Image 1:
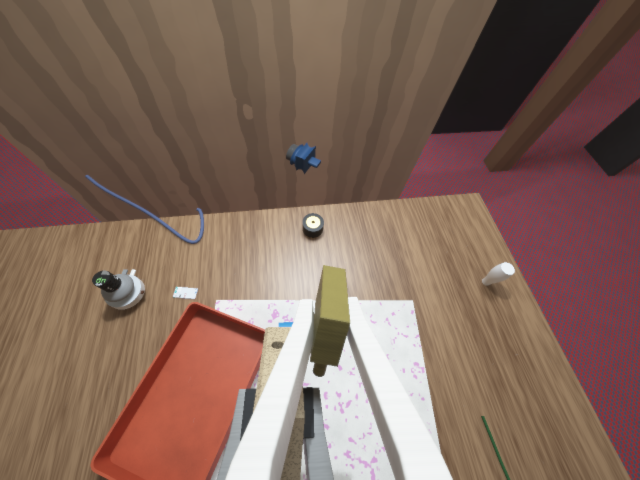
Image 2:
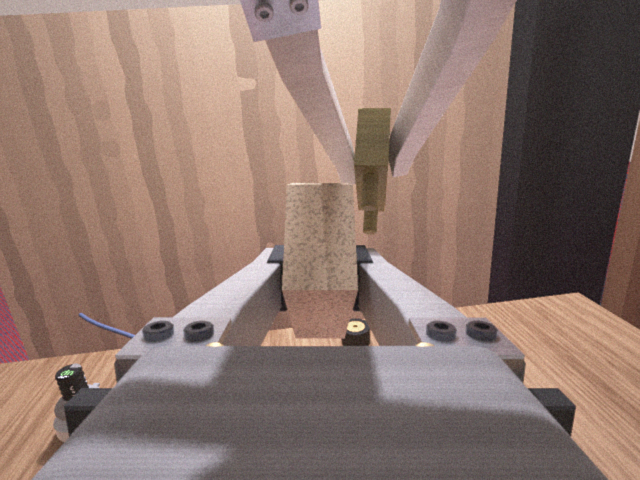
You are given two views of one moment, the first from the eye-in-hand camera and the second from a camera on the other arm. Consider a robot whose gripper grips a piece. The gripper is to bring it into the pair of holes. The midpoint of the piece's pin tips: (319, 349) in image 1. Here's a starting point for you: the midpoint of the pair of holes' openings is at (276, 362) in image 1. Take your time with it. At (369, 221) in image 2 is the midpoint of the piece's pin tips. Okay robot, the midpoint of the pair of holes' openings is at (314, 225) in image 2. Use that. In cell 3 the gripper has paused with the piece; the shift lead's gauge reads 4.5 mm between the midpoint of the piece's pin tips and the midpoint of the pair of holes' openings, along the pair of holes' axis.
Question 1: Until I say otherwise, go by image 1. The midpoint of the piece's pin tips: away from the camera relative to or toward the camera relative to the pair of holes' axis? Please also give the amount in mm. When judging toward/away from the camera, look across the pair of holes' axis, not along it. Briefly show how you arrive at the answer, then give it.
Image 1: leading end at (319, 349), pair of holes at (276, 362)
Image 2: leading end at (369, 221), pair of holes at (314, 225)
Let g be the gap along the axis, d the offset away from image 1's camera, and s the offset to the right in image 1
s ≈ 25.1 mm
In image 1 it looks 6.3 mm out along the axis: 0.78 g + 0.62 d - 0.06 s = 6.3
In image 2 it looks 1.8 mm out along the axis: 0.88 g - 0.47 d + 0.04 s = 1.8
Solving: g = 4.6 mm, d = 6.8 mm
Answer: Away, 6.8 mm
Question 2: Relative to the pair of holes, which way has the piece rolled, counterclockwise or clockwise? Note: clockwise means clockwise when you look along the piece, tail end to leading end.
Clockwise
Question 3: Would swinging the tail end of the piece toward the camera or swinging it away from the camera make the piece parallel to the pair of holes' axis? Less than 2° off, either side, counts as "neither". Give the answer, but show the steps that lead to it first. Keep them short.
If it were straight, the piece would be seen about 54° from end-on
It's seen about 46° from end-on
Its tail end leans 54 - 46 = 8° toward the camera, so its leading end points away from the camera
Answer: Away
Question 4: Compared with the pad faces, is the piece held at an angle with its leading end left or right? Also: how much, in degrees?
Left, 14°
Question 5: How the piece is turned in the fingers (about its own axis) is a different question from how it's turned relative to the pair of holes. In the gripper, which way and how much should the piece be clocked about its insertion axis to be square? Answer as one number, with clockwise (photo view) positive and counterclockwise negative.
-2°
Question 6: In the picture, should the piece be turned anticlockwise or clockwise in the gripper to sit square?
anticlockwise
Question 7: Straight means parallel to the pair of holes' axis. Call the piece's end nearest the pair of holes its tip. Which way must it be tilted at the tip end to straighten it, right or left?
right
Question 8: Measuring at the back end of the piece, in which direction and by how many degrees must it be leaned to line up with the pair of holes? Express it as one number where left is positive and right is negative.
+6°
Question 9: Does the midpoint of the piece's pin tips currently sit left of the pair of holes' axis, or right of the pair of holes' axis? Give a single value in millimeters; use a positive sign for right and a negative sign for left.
25.1
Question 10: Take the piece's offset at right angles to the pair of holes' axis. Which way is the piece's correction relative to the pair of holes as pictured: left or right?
Left
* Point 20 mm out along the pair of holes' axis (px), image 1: (277, 331)
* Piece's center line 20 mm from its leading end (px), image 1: (326, 323)
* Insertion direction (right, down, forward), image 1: [-0.07, 0.97, 0.25]
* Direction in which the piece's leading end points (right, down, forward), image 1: [-0.18, 0.90, 0.39]
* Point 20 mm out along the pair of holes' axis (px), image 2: (314, 188)
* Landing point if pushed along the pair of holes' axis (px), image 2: (369, 230)
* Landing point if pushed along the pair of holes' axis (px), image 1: (319, 356)
